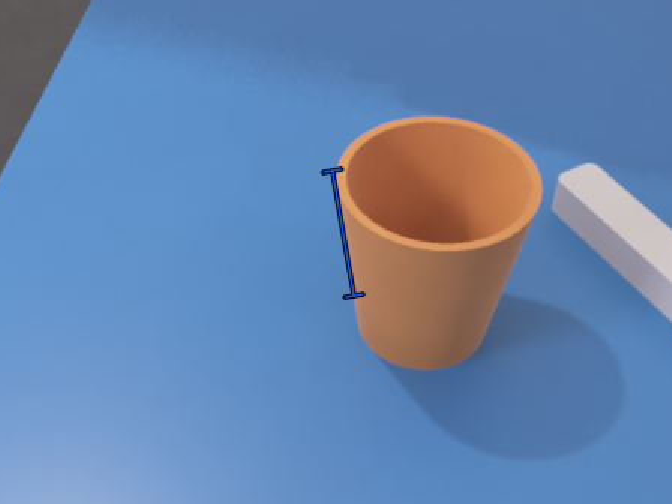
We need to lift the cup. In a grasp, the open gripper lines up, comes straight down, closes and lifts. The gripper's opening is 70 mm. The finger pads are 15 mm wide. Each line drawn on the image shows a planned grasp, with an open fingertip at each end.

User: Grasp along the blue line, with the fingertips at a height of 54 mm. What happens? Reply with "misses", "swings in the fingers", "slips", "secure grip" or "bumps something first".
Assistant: slips
